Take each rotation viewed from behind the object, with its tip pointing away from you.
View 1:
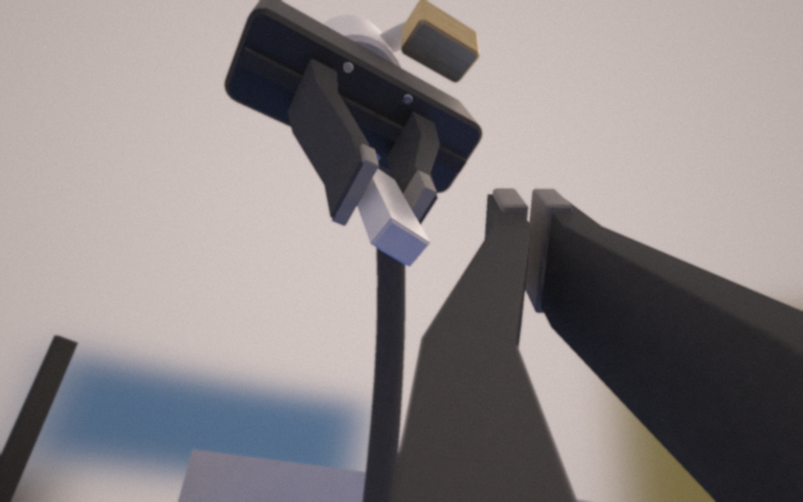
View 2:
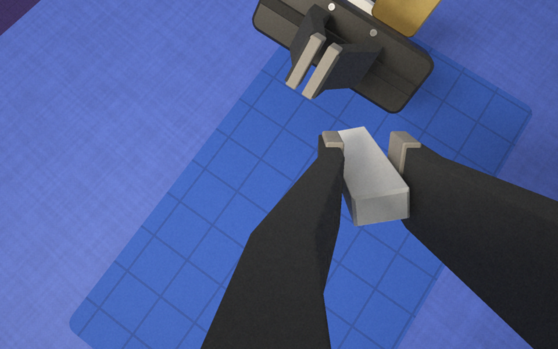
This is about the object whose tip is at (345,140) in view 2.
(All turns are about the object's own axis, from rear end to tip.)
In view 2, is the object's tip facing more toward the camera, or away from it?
away
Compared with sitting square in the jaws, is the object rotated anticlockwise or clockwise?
anticlockwise
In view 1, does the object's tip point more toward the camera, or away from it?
toward
